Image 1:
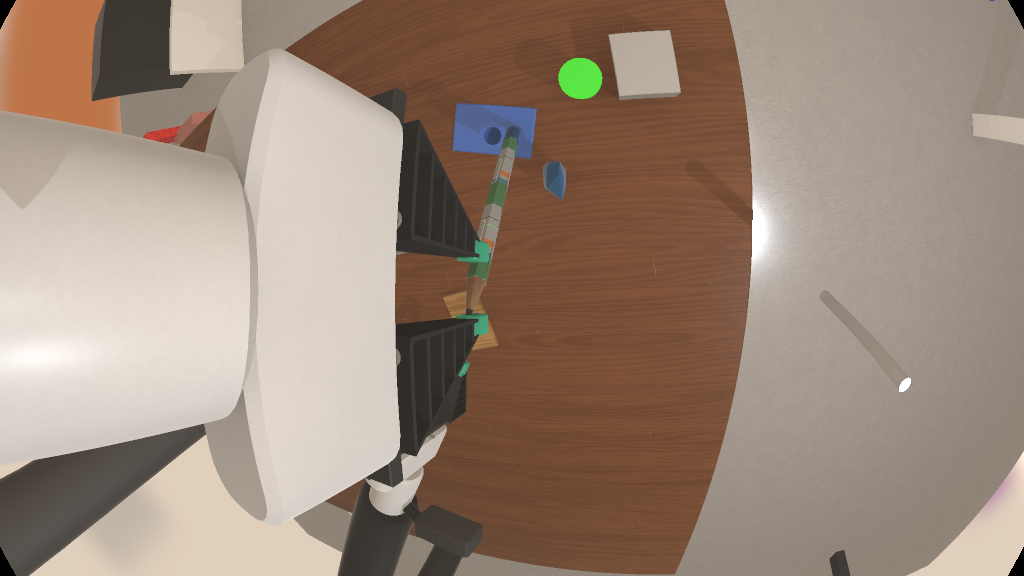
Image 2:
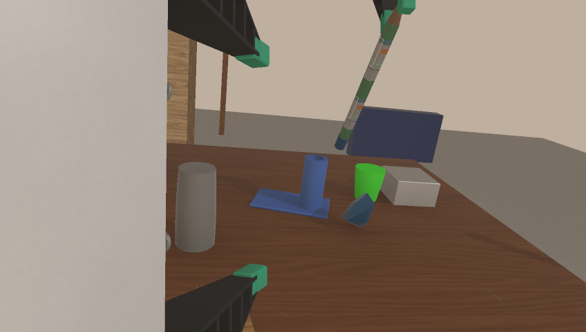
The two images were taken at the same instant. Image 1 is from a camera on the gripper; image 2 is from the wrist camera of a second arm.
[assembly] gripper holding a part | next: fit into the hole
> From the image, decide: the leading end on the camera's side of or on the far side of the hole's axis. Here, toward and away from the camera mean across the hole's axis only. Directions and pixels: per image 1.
camera's side

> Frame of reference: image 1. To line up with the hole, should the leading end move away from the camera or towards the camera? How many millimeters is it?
away, 19.5 mm

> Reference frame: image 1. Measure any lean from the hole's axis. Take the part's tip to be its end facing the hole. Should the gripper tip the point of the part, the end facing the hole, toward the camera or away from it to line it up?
Toward the camera

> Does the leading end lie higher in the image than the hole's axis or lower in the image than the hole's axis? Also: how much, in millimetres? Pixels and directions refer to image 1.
higher, 3.5 mm

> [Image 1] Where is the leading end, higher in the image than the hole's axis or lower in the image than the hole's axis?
higher

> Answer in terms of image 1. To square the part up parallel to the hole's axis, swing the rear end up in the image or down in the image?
up

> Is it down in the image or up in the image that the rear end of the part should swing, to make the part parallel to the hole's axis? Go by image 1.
up

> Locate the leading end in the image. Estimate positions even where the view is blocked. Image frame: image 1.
(513, 131)

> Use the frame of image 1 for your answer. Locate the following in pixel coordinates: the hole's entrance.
(492, 135)

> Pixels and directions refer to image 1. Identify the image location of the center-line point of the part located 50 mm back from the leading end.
(502, 174)

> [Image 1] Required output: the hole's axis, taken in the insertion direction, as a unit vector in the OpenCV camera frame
[0.29, -0.39, 0.88]

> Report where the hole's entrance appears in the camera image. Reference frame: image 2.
(316, 157)

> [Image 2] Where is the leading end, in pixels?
(339, 146)

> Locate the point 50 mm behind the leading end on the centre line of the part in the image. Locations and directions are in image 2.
(356, 107)

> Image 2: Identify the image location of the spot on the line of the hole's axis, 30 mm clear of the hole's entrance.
(321, 126)

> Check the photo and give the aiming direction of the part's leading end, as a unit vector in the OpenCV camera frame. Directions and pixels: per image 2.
[-0.19, 0.62, 0.76]

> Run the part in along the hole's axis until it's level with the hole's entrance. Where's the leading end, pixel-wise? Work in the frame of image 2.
(337, 159)

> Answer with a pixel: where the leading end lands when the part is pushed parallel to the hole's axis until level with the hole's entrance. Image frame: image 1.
(518, 132)
